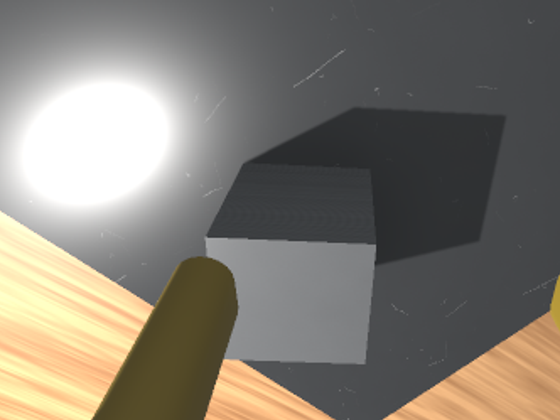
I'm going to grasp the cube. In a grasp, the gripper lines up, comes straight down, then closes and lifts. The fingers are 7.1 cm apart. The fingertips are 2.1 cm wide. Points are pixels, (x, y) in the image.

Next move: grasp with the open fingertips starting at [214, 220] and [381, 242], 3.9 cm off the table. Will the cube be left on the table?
No.
